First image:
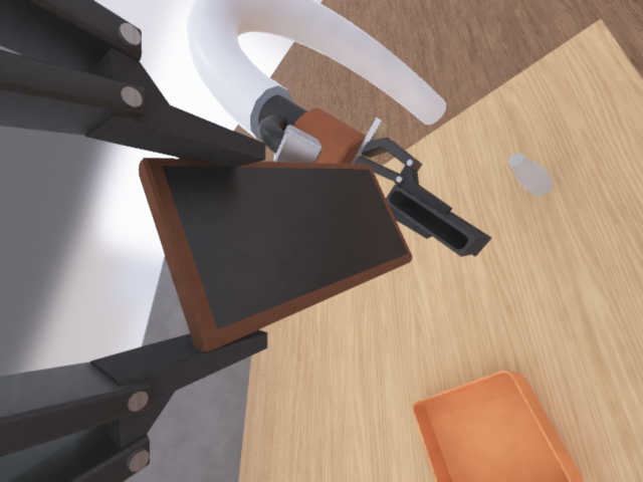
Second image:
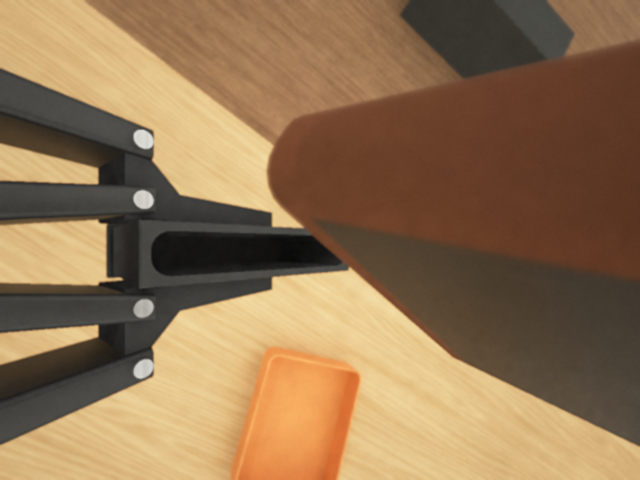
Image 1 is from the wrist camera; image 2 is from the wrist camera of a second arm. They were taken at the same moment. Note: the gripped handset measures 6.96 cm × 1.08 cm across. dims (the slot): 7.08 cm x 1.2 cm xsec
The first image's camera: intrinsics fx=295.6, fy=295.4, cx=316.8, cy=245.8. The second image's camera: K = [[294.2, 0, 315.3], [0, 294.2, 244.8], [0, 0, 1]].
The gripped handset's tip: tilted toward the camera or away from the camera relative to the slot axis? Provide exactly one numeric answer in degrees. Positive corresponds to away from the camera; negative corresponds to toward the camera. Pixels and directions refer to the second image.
-1
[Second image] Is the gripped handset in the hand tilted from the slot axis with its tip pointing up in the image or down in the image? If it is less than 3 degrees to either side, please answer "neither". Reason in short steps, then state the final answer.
Tip at (407, 281)
20 mm back along its center line: (546, 326)
If it were straight, that would be at (549, 297)
The difference has a component of 30.5 px down in the image
At about 8.05 px/mm, that's 30.5 / 8.05 = 3.8 mm
Its rear end leans asin(3.8 / 20) = 11° that way, so its tip points up in the image
Final answer: up
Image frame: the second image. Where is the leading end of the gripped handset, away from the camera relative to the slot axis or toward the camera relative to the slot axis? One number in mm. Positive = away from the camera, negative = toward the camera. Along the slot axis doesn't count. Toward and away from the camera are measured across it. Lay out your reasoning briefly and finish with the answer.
The second image: tip at (407, 281), slot at (271, 251)
The first image: tip at (385, 213), slot at (425, 218)
Let g be the gap along the axis, d the offset away from the second image's camera, and s the offset downward in the second image
s ≈ 4.8 mm
In the second image it looks 23.9 mm out along the axis: 0.53 g + 0.84 d - 0.04 s = 23.9
In the first image it looks 24.5 mm out along the axis: 0.32 g - 0.83 d + 0.47 s = 24.5
Solving: g = 54.6 mm, d = -5.8 mm
Final answer: -5.8
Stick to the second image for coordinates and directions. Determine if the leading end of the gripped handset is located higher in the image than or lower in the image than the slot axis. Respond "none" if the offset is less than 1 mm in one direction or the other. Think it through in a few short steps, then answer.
Tip at (407, 281), slot at (271, 251)
Gap along the axis ≈ 54.5 mm
Pushed straight in, it lands at (254, 265)
Its miss has a component of 14.9 px down in the image
Scale that way ≈ 3.1 px/mm
Offset = 14.9 / 3.1 = 4.8 mm
Final answer: lower
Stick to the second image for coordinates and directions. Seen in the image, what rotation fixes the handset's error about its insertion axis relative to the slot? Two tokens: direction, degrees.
anticlockwise 30
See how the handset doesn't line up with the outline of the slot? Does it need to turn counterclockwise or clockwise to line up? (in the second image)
counterclockwise
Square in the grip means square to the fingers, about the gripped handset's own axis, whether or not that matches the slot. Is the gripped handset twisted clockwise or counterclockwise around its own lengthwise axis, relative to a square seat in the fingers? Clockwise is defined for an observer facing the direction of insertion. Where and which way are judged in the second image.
counterclockwise
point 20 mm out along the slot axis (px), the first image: (416, 216)
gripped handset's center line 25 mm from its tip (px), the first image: (363, 217)
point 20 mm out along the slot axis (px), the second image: (309, 253)
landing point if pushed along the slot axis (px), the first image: (415, 218)
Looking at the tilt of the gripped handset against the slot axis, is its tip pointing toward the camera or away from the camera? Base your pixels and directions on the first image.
toward
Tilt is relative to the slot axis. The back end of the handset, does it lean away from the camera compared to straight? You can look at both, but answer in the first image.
Yes
